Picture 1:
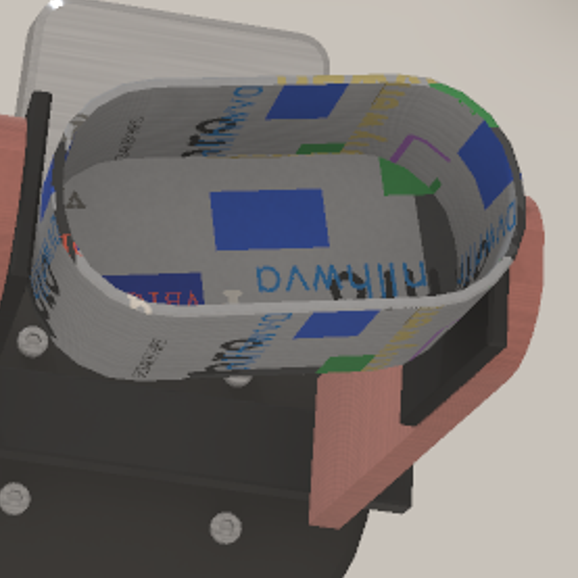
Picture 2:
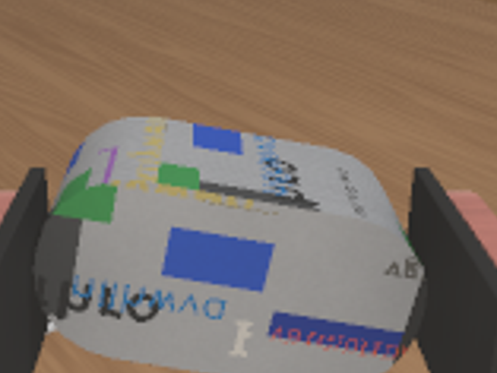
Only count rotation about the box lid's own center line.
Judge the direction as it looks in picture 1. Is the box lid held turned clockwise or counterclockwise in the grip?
counterclockwise
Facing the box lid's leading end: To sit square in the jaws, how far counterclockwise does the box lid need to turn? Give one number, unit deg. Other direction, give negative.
-11
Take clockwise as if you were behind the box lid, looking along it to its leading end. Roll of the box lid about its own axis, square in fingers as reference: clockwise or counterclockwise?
clockwise
